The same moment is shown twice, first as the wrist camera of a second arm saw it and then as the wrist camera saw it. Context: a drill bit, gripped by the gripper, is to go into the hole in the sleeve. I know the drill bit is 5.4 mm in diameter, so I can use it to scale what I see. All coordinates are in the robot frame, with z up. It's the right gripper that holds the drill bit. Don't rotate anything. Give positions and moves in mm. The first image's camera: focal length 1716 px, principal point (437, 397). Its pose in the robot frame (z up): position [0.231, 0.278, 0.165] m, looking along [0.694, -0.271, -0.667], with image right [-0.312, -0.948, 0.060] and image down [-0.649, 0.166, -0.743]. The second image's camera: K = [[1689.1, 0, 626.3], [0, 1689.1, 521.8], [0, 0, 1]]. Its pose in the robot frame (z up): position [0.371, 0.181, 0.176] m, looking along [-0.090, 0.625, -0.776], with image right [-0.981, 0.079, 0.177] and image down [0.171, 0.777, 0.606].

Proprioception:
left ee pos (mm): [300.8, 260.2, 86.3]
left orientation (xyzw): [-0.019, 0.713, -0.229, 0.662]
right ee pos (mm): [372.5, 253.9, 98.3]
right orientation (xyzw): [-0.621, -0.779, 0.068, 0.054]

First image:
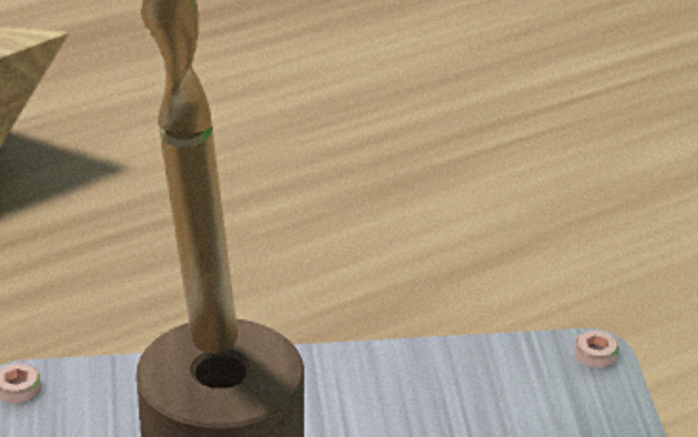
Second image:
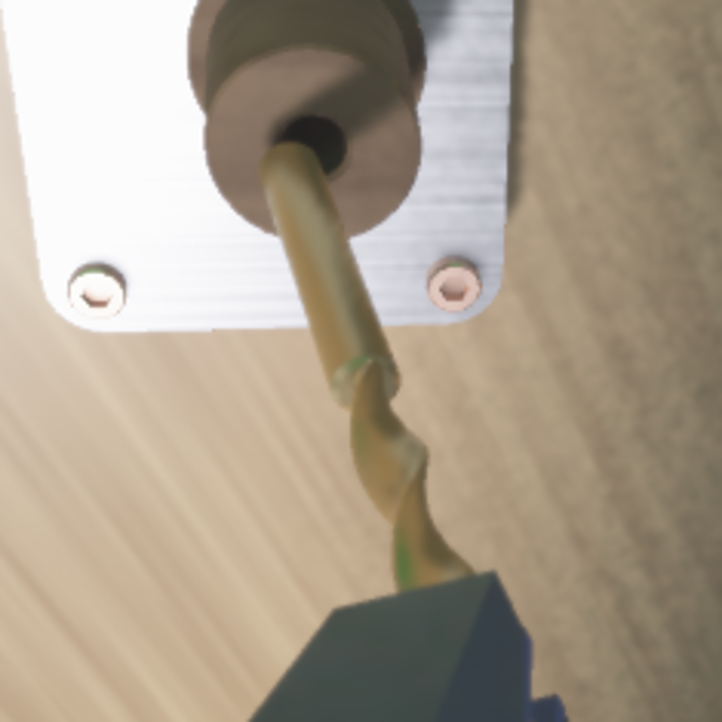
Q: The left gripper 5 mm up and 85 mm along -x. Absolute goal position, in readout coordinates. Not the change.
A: [215.8, 260.2, 91.3]
